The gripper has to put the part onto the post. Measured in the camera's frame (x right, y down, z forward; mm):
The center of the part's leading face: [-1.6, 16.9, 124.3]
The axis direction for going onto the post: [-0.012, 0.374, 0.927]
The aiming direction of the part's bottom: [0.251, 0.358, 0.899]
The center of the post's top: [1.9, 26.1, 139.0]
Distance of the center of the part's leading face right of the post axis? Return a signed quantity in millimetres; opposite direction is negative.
-3.7

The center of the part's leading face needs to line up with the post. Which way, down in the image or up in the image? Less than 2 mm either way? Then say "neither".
Down

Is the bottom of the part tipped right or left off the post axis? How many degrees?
15 degrees right
